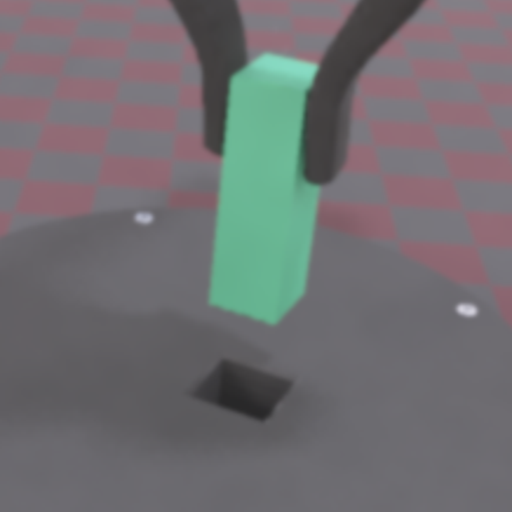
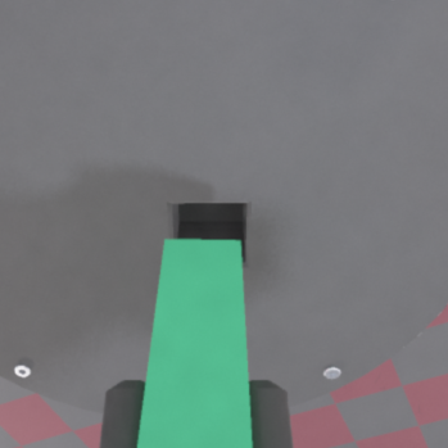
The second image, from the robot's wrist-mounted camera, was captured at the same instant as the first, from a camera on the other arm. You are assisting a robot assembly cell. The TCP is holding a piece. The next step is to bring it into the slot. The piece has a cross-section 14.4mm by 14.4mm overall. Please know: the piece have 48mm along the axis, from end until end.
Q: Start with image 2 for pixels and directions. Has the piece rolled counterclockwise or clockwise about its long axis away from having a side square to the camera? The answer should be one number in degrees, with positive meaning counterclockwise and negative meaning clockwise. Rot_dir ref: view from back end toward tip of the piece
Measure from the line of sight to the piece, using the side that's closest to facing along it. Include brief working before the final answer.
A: Across its tip, its midline runs from (168, 267) to (236, 268)
Square to the camera, that would run from (168, 266) to (236, 269)
So it's rolled about 1° counterclockwise
Final answer: 1
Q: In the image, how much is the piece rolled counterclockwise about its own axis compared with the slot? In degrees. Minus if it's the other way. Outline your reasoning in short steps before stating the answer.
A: Across its tip, its midline runs from (168, 267) to (236, 268)
Matched to the slot, that would run from (168, 267) to (236, 267)
So it's rolled about 1° clockwise
Final answer: -1
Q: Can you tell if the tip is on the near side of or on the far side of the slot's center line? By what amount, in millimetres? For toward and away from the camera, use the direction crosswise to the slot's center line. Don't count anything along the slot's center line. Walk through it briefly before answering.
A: Image 2: tip at (202, 267), slot at (209, 236)
Image 1: tip at (256, 300), slot at (243, 385)
Let g be the gap along the axis, d the offset away from image 2's camera, and s the offset to the right in image 2
s ≈ -1.3 mm
In image 2 it looks 6.3 mm out along the axis: 0.58 g + 0.81 d + 0.01 s = 6.3
In image 1 it looks 17.5 mm out along the axis: 0.82 g - 0.53 d - 0.22 s = 17.5
Solving: g = 17.8 mm, d = -4.9 mm
Final answer: near side, 4.9 mm
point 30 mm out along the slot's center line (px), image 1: (258, 259)
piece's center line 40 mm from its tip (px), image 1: (279, 114)
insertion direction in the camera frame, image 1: [-0.04, 0.84, 0.54]
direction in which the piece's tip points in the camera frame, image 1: [-0.04, 0.84, 0.53]
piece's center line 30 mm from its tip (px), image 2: (198, 389)
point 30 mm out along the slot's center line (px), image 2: (207, 331)
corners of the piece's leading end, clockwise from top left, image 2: (167, 239), (237, 241), (235, 294), (169, 292)
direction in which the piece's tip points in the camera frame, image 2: [0.03, -0.56, 0.83]
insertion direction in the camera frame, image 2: [0.03, -0.56, 0.83]
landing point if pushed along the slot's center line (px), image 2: (204, 217)
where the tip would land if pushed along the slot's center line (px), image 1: (248, 372)
